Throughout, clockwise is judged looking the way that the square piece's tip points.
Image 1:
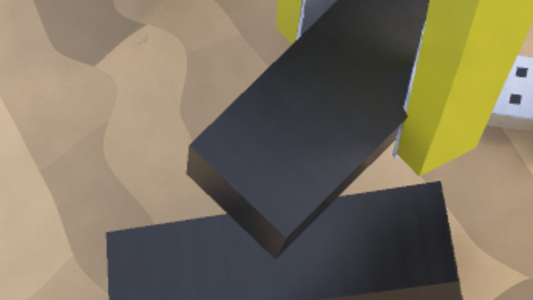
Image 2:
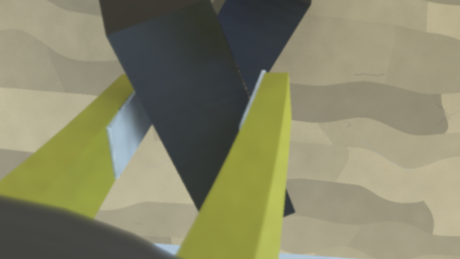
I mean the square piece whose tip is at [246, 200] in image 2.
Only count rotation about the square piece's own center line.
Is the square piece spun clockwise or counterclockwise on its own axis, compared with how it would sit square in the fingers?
counterclockwise
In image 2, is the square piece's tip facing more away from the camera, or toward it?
away
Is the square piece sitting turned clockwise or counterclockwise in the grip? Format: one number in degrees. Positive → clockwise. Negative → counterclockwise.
-21
